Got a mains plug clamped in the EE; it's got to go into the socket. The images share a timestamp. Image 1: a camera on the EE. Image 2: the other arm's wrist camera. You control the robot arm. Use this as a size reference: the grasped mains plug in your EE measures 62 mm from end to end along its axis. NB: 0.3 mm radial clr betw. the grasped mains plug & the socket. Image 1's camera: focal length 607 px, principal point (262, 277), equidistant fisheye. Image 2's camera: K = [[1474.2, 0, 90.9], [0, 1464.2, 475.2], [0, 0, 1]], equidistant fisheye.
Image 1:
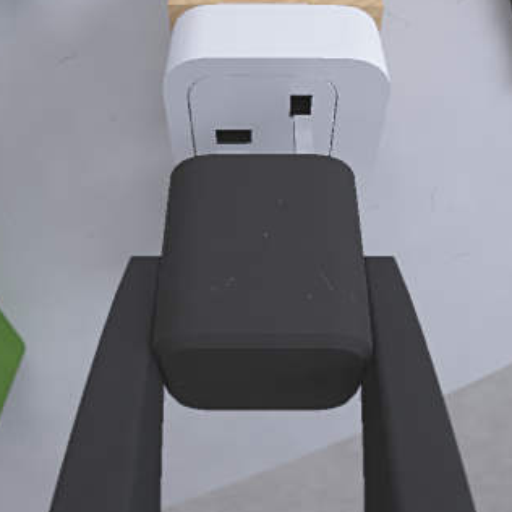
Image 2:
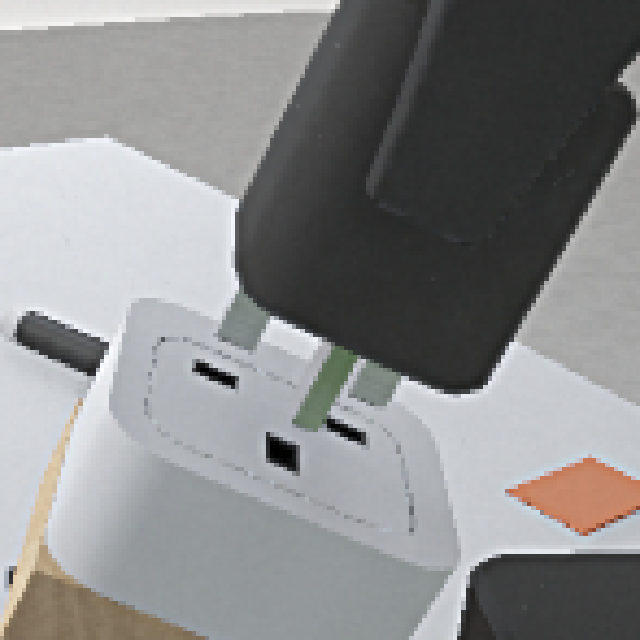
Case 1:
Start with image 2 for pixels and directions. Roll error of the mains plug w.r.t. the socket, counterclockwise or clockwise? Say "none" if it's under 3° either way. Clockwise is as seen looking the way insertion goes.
none

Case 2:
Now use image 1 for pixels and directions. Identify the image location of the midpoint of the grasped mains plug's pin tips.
(262, 153)

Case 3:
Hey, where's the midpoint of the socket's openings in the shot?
(262, 136)

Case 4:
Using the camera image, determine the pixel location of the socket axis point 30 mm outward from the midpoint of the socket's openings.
(262, 229)

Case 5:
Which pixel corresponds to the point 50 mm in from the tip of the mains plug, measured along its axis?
(262, 330)

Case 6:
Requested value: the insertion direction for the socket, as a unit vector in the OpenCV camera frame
[0.00, -0.85, 0.52]

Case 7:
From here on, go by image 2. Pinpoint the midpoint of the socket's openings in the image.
(282, 430)

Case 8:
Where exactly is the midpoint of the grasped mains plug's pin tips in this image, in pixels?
(300, 396)

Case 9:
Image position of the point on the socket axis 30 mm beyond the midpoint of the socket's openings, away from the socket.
(375, 256)

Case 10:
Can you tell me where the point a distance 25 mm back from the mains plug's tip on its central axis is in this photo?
(379, 249)

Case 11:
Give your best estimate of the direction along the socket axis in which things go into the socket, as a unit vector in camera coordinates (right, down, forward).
[-0.38, 0.80, 0.47]

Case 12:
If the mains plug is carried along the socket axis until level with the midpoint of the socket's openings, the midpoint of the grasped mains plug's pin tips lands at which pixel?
(282, 430)

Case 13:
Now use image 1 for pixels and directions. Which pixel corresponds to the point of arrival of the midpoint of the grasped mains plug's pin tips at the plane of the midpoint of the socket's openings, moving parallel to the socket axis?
(262, 136)
